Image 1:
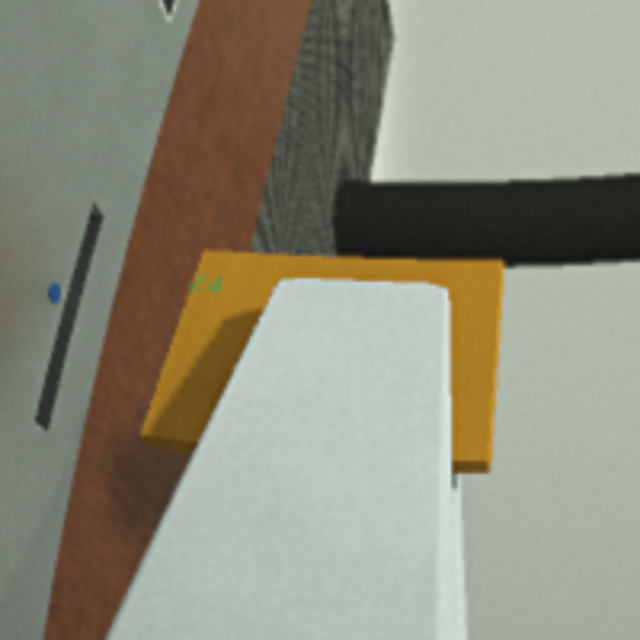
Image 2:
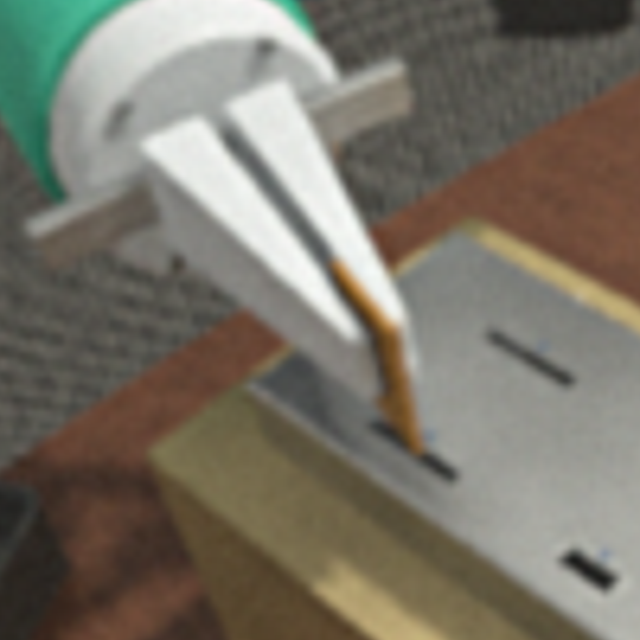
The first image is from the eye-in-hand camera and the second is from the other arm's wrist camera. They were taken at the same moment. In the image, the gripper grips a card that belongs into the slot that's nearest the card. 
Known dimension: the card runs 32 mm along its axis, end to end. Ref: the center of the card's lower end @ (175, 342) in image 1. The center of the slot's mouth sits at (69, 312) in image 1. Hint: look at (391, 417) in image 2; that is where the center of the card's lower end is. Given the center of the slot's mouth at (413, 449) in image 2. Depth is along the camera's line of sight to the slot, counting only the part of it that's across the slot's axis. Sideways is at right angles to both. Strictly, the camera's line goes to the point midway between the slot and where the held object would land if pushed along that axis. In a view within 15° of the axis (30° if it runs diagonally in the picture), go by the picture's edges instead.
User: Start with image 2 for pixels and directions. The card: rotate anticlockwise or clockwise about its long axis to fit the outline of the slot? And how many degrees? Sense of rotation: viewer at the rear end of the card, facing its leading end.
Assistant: Anticlockwise, 15°

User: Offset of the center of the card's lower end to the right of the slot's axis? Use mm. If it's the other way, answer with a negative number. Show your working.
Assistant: Leading end at (391, 417), slot at (413, 449)
Gap along the axis ≈ 10.9 mm
Pushed straight in, it lands at (400, 455)
Its miss has a component of 13.6 px to the left
Scale that way ≈ 5.01 px/mm
Offset = 13.6 / 5.01 = 2.7 mm
=> -2.7

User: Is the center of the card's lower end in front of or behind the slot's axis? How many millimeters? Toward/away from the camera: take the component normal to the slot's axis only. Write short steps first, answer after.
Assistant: Image 2: leading end at (391, 417), slot at (413, 449)
Image 1: leading end at (175, 342), slot at (69, 312)
Let g be the gap along the axis, d the offset away from image 2's camera, and s the offset to the right in image 2
s ≈ -2.7 mm
In image 2 it looks 7.0 mm out along the axis: 0.69 g + 0.72 d = 7.0
In image 1 it looks 10.7 mm out along the axis: 0.89 g - 0.38 d - 0.25 s = 10.7
Solving: g = 10.9 mm, d = -0.8 mm
=> In front, 0.8 mm
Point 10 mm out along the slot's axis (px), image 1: (159, 322)
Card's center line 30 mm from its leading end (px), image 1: (476, 360)
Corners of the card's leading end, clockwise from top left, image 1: (203, 250), (207, 263), (145, 447), (139, 434)
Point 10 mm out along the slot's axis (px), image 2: (405, 414)
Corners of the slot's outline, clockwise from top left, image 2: (367, 425), (378, 416), (462, 474), (450, 483)
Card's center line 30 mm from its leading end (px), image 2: (364, 301)
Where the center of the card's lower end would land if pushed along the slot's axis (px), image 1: (77, 331)

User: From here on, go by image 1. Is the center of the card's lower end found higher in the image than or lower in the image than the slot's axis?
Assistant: Lower

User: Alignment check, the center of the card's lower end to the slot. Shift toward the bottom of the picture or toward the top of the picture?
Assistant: Up
